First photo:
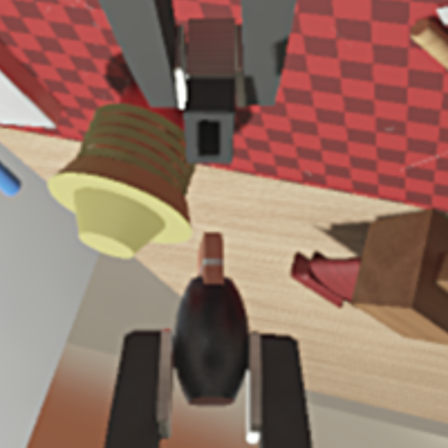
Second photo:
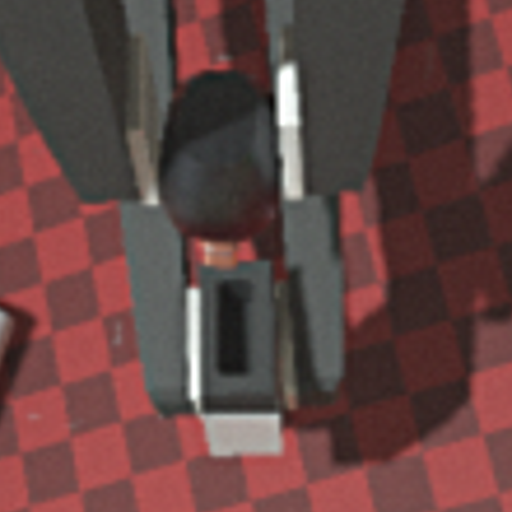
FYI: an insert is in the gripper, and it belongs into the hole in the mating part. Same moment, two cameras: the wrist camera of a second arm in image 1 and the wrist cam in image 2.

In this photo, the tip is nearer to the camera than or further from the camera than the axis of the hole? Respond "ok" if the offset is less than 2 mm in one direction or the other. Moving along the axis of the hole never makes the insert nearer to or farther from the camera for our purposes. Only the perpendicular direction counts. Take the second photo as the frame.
further
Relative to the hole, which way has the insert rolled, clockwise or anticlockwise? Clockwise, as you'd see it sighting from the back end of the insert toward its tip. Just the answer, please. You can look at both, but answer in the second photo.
clockwise
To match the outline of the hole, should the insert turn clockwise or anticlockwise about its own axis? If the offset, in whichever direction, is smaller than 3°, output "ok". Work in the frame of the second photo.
anticlockwise
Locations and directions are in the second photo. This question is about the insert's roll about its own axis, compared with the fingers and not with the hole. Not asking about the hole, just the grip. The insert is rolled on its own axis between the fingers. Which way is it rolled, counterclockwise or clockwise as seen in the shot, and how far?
Clockwise, 7°
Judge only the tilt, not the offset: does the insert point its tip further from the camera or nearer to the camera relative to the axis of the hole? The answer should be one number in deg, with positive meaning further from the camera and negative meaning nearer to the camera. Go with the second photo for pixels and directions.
7
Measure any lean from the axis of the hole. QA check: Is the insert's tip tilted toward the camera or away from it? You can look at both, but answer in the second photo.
The tip is tilted 7° away from the camera.
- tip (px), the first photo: (209, 243)
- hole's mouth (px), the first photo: (209, 139)
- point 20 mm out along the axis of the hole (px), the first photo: (207, 216)
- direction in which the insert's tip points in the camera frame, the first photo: [0.01, -0.91, 0.41]
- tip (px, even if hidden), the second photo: (227, 218)
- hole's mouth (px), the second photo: (235, 325)
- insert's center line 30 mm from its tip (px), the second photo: (219, 127)
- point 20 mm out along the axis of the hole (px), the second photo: (226, 267)
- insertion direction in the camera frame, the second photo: [0.11, 0.39, 0.91]
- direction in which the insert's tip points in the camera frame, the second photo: [0.08, 0.29, 0.95]
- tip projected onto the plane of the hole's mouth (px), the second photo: (239, 304)
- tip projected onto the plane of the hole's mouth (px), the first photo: (212, 131)
